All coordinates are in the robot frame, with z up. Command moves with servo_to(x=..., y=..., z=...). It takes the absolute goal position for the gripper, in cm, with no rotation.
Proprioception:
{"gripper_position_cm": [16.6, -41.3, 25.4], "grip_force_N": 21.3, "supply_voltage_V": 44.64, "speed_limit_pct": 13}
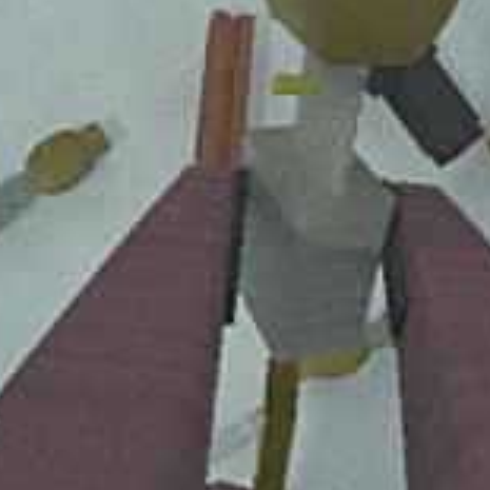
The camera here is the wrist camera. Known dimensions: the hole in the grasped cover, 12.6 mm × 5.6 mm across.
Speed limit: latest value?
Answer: 13%
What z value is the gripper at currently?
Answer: 25.4 cm
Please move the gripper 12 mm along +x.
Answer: servo_to(x=17.8, y=-41.3, z=25.4)
